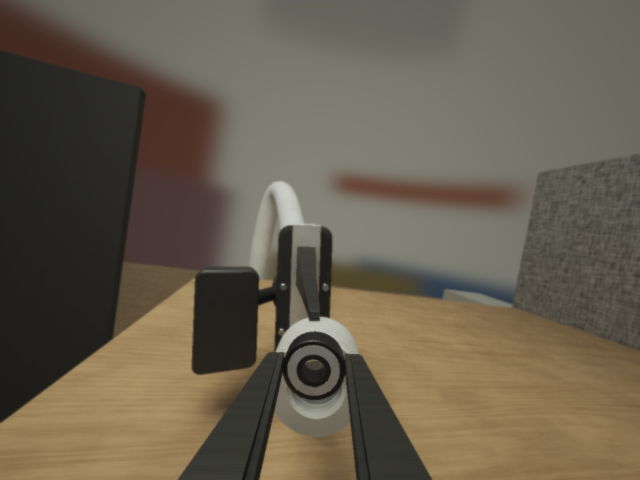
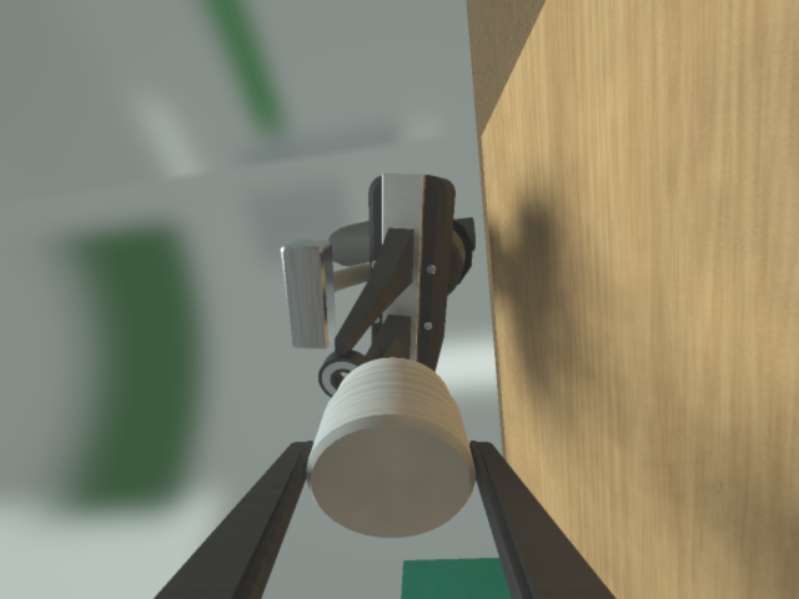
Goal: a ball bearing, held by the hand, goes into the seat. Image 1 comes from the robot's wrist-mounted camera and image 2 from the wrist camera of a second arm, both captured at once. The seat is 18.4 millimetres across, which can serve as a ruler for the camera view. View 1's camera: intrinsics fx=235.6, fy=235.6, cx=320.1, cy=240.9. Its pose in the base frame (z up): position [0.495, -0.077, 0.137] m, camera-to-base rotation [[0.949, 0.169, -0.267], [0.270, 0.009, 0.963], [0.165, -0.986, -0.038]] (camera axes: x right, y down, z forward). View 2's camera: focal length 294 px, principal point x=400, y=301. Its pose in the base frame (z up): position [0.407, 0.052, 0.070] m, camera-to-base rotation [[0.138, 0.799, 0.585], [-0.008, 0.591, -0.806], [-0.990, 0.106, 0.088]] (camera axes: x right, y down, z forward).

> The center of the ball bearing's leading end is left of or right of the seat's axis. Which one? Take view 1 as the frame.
Left
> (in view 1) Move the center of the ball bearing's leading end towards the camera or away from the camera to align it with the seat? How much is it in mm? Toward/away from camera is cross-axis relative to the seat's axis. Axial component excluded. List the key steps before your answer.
View 1: leading end at x=314, y=359, seat at x=316, y=389
View 2: leading end at x=344, y=381, seat at x=393, y=407
Let g be the gap along the axis, d the offset away from view 1's camera, and s the offset to the right in view 1
s ≈ -1.0 mm
In view 1 it looks -7.5 mm out along the axis: 0.52 g + 0.85 d + 0.01 s = -7.5
In view 2 it looks 7.7 mm out along the axis: 0.66 g + 0.04 d - 0.75 s = 7.7
Solving: g = 11.5 mm, d = -15.8 mm
Final answer: 15.8 mm away
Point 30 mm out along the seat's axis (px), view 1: x=312, y=472
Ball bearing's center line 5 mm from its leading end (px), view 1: x=313, y=369
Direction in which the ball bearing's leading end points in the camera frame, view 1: [0.04, -0.08, 1.00]
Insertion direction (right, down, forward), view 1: [0.01, 0.01, 1.00]
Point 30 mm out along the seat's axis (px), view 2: x=395, y=352
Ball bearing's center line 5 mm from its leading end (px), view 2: x=348, y=371
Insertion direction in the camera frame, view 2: [0.00, 0.36, -0.93]
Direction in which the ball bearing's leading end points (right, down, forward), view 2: [-0.08, 0.38, -0.92]
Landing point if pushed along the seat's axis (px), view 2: x=337, y=406
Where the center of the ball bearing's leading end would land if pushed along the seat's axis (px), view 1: x=316, y=343
